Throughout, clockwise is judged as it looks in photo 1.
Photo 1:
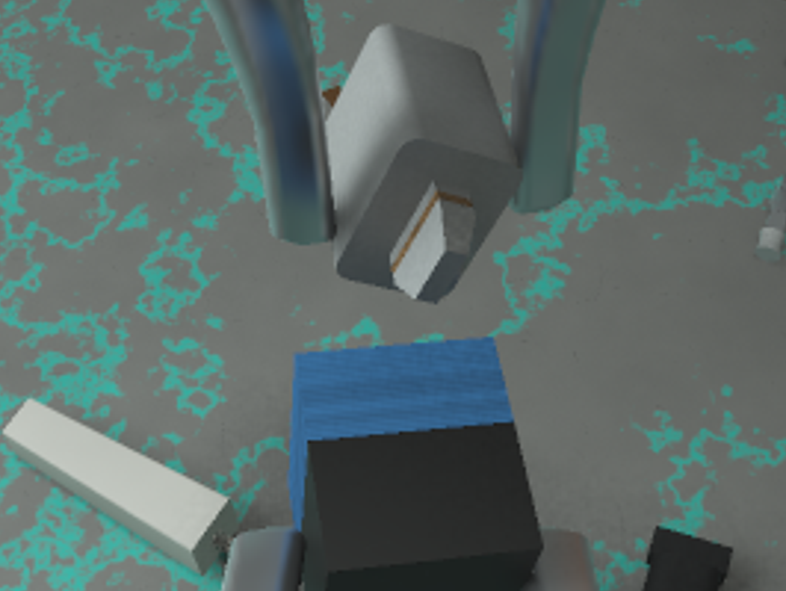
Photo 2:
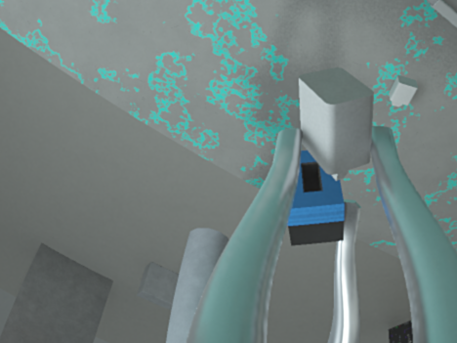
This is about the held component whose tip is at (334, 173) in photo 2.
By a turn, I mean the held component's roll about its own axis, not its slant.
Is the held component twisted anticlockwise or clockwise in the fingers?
Clockwise

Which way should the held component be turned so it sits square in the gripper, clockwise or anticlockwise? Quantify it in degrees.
Anticlockwise, 26.7°
